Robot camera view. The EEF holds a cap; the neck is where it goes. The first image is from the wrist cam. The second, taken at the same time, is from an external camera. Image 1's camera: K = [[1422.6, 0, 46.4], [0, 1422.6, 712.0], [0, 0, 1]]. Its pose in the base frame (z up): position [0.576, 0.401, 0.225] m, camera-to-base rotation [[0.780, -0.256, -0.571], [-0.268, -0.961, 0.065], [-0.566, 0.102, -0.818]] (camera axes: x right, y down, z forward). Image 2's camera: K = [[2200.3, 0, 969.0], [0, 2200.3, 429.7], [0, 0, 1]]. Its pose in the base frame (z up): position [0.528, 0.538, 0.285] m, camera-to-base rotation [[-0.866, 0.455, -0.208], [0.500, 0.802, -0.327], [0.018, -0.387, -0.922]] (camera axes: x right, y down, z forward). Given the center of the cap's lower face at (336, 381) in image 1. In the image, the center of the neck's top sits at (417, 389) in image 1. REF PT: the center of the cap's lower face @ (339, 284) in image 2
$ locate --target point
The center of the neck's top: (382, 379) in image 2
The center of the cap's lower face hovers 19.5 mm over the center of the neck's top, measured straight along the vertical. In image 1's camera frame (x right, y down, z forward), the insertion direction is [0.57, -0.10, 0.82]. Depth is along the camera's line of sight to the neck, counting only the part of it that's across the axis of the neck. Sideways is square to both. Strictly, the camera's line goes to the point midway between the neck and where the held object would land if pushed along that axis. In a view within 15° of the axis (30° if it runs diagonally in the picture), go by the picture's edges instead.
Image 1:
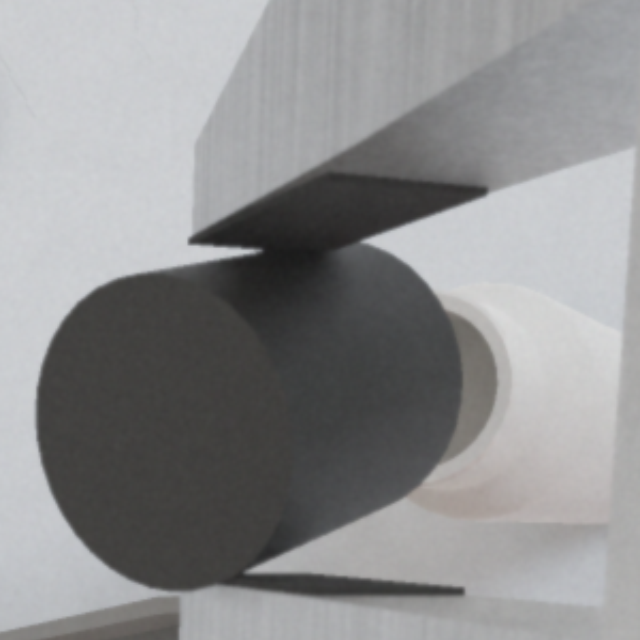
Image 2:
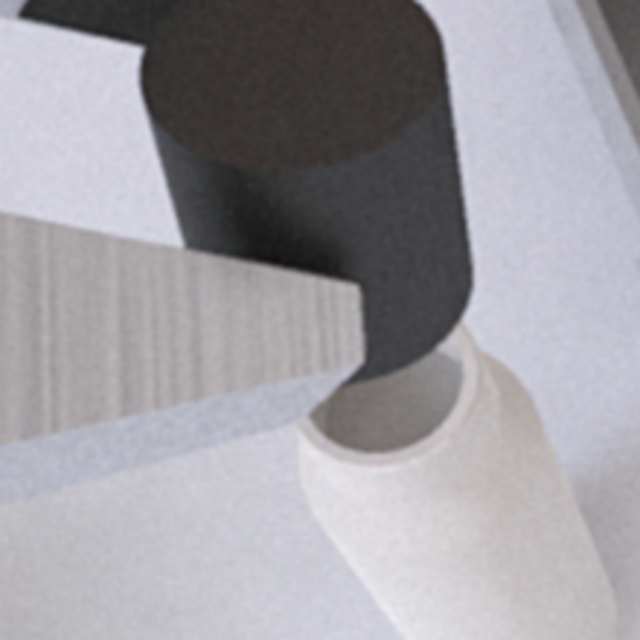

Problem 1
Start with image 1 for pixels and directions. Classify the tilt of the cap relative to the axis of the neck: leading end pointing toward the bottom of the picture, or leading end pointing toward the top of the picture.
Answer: Up
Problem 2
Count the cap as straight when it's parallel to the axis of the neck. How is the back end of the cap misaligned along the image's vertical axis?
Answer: Tilted down
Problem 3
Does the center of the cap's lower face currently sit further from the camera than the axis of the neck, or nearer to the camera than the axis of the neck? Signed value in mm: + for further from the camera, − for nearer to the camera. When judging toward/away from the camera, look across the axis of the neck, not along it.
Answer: +0.3
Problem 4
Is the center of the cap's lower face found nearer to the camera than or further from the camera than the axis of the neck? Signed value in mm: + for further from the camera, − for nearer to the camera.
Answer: +0.3
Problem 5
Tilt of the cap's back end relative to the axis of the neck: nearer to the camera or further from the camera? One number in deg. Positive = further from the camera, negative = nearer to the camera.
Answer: +3
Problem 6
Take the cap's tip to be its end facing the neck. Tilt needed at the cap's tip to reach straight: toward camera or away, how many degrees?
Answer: Away, 3°
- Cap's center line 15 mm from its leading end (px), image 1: (246, 409)
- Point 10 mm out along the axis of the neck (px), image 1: (381, 380)
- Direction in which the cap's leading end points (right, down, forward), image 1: [0.65, -0.32, 0.69]
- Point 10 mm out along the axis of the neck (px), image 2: (358, 337)
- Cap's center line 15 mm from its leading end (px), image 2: (316, 171)
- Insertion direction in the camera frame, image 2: [-0.02, 0.39, 0.92]
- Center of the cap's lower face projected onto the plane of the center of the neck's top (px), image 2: (386, 370)
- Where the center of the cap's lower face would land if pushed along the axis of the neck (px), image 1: (412, 397)
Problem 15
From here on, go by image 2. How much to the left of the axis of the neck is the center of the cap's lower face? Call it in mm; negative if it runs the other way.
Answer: -0.8
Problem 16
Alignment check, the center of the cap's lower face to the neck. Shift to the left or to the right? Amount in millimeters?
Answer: 0.8 mm left
